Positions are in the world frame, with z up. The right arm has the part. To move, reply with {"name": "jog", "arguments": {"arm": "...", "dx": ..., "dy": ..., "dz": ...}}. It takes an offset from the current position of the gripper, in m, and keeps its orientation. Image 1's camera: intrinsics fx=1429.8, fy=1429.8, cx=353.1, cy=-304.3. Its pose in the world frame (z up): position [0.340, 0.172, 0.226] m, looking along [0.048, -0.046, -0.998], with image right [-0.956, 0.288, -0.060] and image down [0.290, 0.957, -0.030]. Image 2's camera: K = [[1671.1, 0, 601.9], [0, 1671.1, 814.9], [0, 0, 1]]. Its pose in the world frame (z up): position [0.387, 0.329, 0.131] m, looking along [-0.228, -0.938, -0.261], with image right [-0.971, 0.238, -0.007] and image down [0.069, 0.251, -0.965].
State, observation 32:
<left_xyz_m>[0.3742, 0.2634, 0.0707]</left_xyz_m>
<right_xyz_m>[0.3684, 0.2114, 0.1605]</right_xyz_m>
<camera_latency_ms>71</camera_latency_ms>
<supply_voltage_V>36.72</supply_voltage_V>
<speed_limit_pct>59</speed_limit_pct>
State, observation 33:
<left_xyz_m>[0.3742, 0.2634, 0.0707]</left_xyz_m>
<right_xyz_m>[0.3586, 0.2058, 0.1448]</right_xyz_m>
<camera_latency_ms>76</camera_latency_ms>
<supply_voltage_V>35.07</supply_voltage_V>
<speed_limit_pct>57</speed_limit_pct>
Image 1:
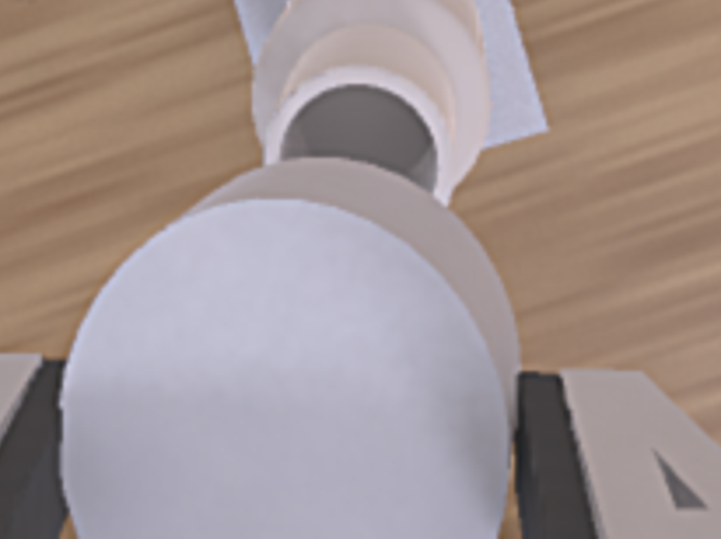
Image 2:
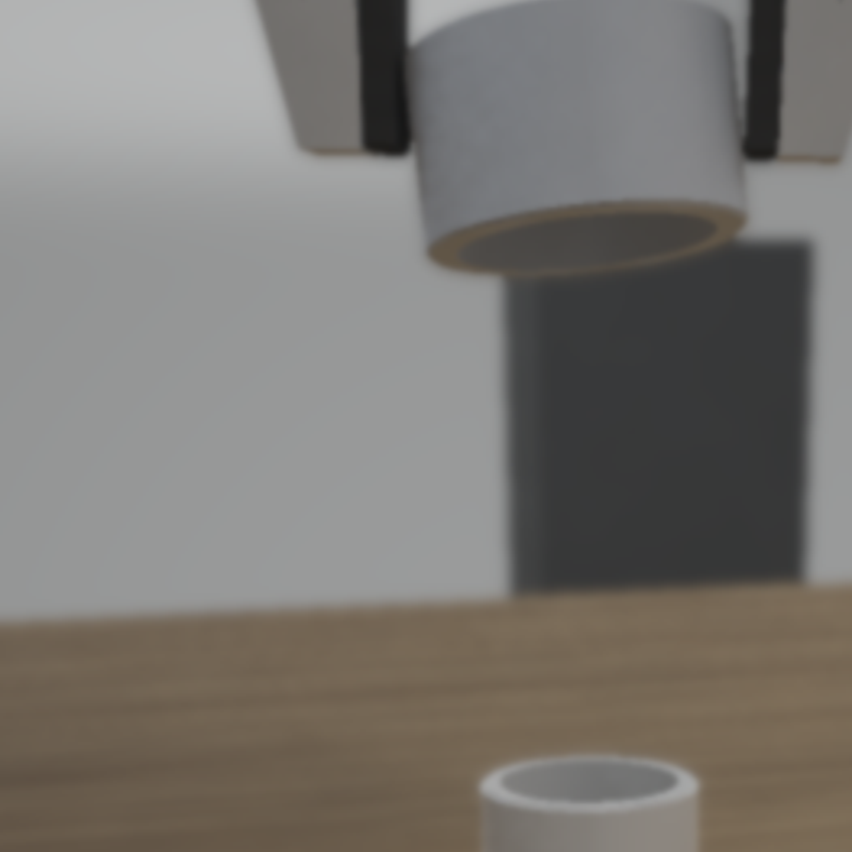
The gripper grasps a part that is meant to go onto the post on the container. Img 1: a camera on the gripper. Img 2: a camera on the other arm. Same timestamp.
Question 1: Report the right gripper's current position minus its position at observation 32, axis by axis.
[-0.0098, -0.0056, -0.0157]
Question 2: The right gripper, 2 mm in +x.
{"name": "jog", "arguments": {"arm": "right", "dx": 0.0020, "dy": 0.0000, "dz": 0.0000}}
